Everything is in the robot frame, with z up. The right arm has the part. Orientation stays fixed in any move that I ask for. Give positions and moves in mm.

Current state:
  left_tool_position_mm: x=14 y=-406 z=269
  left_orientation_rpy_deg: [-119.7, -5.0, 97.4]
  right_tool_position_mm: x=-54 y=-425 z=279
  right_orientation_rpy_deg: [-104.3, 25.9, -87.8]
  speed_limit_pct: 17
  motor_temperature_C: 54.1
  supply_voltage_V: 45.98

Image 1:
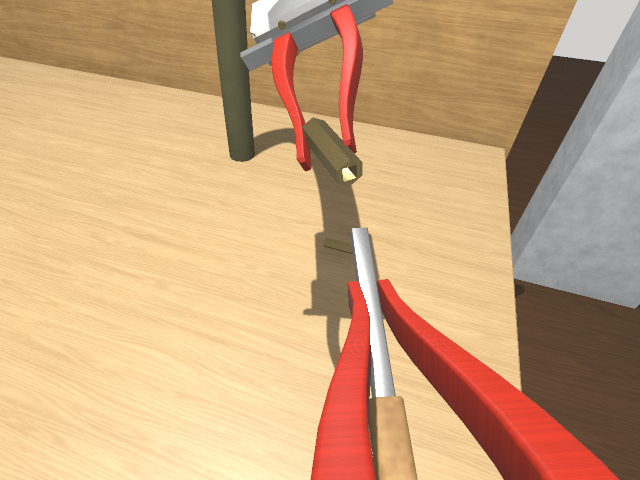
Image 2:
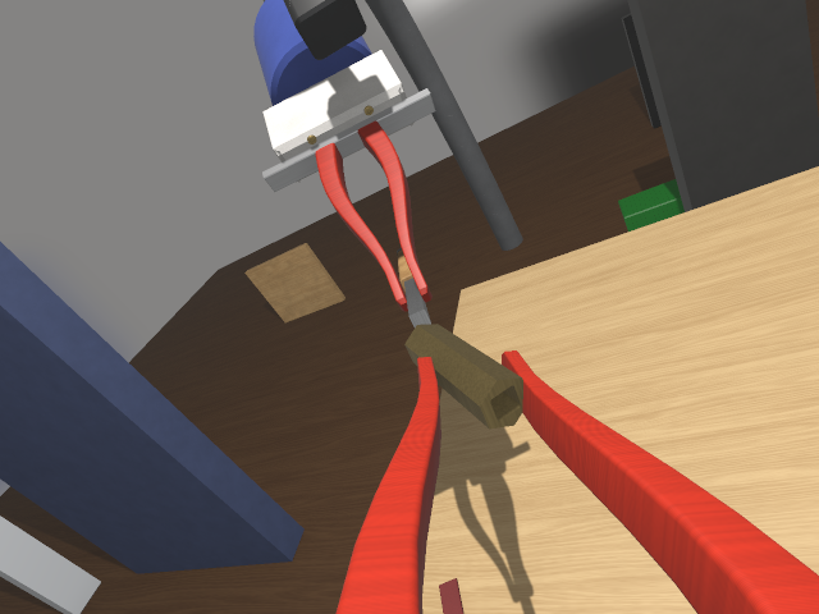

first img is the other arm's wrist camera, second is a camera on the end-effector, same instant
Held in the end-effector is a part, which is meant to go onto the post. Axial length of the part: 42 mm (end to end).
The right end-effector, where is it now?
x=-54 y=-425 z=279

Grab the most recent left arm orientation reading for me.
[-119.7, -5.0, 97.4]
